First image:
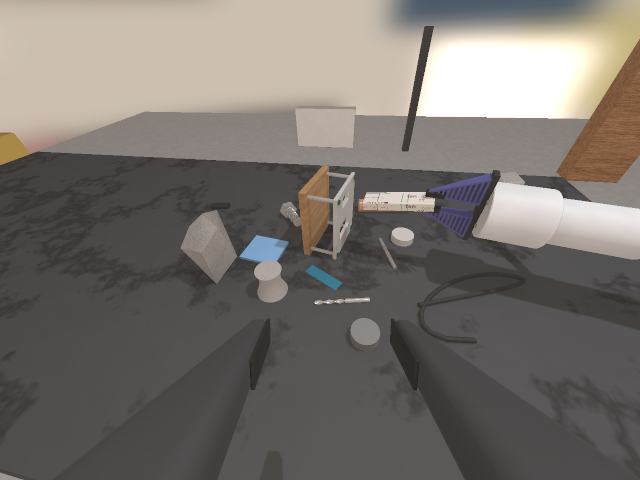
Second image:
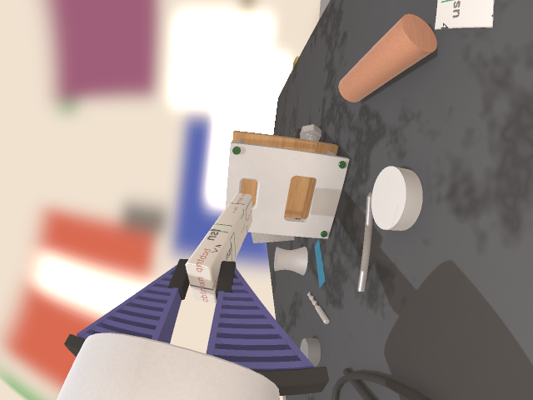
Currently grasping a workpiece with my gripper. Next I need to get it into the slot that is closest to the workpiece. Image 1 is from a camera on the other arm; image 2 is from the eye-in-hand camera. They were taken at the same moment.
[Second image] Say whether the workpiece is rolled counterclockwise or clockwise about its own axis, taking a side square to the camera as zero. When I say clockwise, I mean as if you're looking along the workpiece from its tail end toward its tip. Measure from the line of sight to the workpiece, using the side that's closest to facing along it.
counterclockwise
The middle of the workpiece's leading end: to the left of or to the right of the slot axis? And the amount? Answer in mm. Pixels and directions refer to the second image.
left, 2.0 mm
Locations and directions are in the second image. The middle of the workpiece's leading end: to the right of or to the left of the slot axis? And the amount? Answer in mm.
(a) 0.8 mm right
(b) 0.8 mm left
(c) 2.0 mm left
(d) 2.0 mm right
c
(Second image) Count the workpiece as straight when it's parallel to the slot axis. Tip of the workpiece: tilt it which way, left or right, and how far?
10.5° to the left
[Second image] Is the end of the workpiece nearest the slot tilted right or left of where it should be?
right
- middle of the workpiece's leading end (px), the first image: (365, 201)
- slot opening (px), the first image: (345, 198)
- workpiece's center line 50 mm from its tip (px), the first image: (405, 201)
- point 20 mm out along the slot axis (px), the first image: (360, 201)
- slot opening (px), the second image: (248, 194)
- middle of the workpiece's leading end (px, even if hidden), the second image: (244, 208)
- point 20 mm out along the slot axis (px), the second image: (247, 204)
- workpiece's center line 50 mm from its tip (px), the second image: (222, 246)
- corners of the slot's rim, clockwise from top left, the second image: (241, 179), (258, 181), (254, 208), (239, 206)
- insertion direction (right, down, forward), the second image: [-0.02, -0.39, 0.92]
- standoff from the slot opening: 26.1 mm
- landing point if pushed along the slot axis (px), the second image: (246, 194)
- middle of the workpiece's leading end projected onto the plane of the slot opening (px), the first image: (345, 197)
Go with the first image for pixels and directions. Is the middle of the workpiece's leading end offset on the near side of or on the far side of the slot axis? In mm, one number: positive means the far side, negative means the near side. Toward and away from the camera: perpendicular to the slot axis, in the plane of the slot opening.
-1.3
